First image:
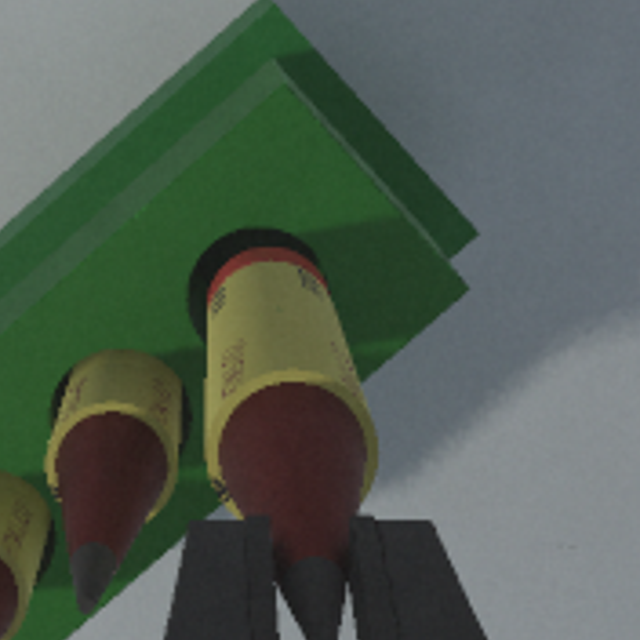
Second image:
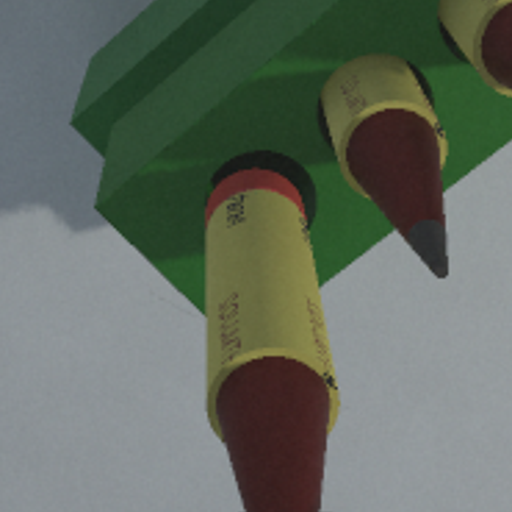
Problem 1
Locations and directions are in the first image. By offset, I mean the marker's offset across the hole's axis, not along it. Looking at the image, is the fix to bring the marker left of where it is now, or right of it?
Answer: The fix is to bring it left.
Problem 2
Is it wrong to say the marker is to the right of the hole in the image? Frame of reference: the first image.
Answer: No
